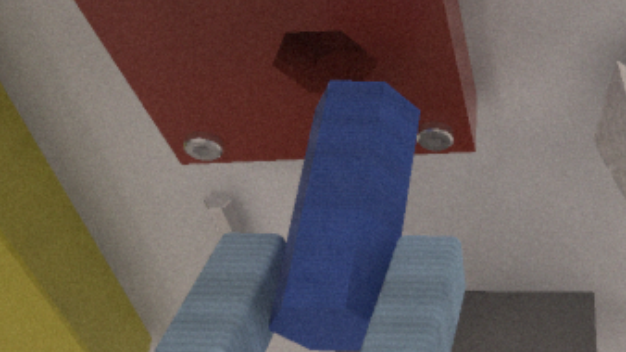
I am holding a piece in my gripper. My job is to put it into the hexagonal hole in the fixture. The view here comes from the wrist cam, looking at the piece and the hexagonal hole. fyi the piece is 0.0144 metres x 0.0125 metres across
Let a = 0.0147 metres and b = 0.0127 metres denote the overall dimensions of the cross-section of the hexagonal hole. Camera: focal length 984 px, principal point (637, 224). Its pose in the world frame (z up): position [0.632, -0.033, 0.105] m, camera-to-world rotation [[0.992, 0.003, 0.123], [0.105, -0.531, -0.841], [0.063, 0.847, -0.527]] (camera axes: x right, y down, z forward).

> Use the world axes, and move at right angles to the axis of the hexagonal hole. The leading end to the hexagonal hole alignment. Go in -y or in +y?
+y
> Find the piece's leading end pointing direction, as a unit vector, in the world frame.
[0.07, 0.03, -1.00]
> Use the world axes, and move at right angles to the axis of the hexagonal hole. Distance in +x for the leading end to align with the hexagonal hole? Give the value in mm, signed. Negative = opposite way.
-6.2
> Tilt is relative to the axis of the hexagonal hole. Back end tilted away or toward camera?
away
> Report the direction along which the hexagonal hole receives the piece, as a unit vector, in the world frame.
[0.00, 0.00, -1.00]
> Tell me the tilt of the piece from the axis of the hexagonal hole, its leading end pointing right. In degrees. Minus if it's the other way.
3
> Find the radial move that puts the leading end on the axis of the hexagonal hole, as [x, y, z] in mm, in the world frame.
[-6.2, 1.1, 0.0]
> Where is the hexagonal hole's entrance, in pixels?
(325, 63)
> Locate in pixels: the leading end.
(367, 109)
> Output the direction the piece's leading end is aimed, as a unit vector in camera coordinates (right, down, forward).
[0.01, -0.86, 0.51]
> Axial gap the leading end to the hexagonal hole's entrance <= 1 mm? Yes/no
No
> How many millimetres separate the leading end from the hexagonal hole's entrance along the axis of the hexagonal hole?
7.3 mm
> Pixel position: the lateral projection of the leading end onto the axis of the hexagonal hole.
(319, 103)
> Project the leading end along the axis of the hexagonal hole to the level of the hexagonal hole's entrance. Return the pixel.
(372, 69)
